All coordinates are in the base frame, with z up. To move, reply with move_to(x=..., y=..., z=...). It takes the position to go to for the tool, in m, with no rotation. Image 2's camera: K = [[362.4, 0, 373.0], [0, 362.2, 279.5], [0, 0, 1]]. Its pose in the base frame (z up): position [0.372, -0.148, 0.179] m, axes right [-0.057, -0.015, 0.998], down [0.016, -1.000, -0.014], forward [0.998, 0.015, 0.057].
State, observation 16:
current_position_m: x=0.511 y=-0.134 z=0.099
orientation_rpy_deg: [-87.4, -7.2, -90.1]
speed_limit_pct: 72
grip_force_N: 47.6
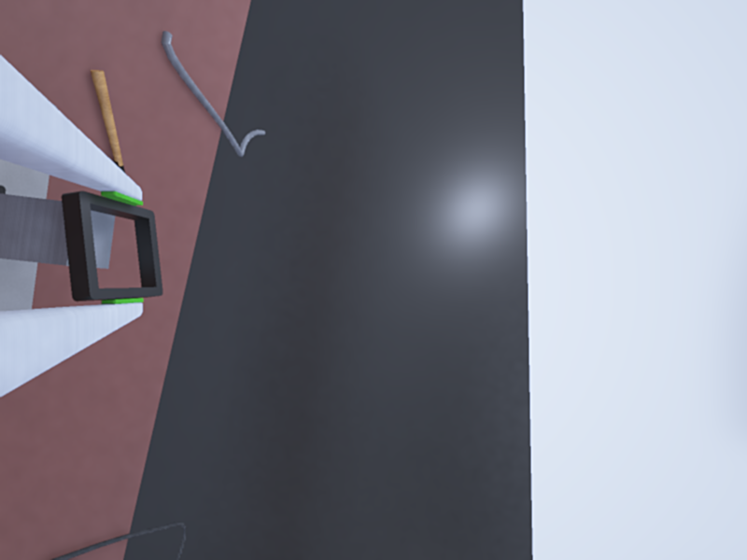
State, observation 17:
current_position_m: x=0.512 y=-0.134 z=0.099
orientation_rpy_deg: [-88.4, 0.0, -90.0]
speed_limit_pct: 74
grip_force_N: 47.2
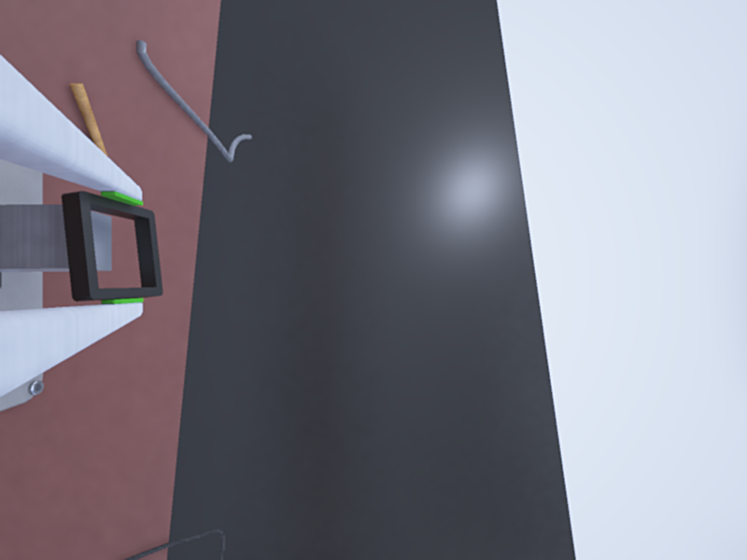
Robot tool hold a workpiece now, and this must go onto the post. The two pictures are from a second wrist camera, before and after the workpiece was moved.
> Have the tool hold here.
move_to(x=0.512, y=-0.134, z=0.099)
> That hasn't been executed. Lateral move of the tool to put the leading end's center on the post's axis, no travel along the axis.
move_to(x=0.512, y=-0.130, z=0.099)
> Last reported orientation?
[-88.4, 0.0, -90.0]
